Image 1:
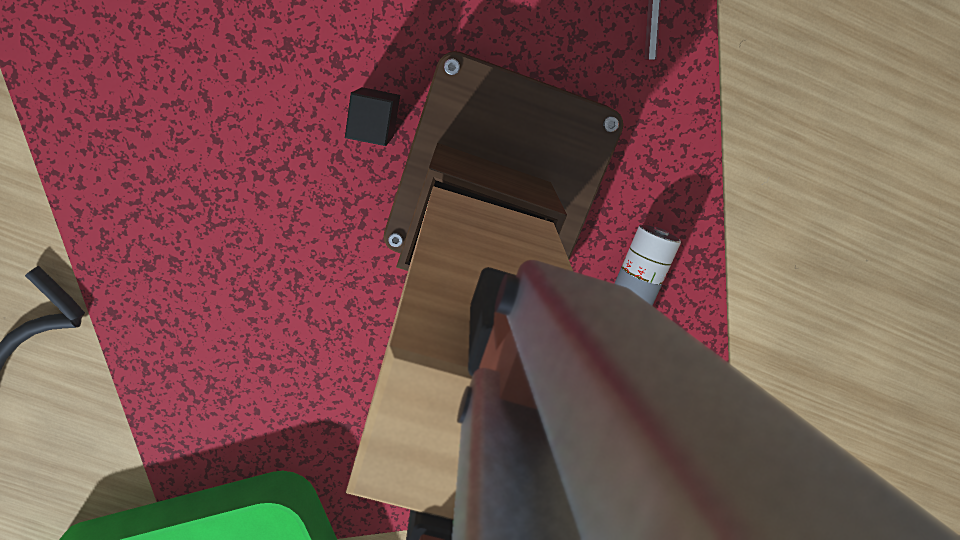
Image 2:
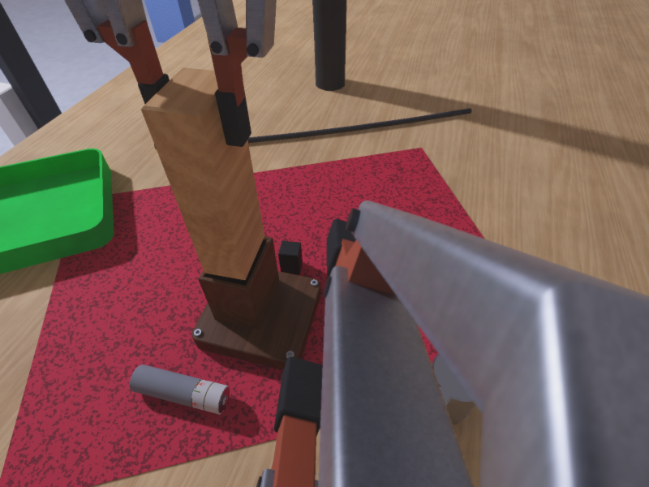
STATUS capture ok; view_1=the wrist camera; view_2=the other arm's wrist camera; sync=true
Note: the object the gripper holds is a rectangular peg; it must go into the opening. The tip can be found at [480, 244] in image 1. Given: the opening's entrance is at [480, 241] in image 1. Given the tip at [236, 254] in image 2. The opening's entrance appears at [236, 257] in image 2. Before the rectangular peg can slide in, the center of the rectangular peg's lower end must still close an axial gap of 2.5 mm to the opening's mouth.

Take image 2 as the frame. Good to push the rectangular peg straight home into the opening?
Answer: Yes. It's lined up and straight, so push it straight in.
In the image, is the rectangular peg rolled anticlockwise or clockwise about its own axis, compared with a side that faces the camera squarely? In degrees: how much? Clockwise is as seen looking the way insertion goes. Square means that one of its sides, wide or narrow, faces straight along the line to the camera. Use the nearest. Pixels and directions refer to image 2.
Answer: Clockwise, 32°
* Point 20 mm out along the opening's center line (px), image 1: [481, 261]
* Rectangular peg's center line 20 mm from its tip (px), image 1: [481, 264]
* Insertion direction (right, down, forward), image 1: [-0.01, -0.33, 0.95]
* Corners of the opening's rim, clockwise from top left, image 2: [229, 232], [266, 239], [245, 284], [204, 275]
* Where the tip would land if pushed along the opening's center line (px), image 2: [236, 257]
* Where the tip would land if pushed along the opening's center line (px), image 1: [480, 242]
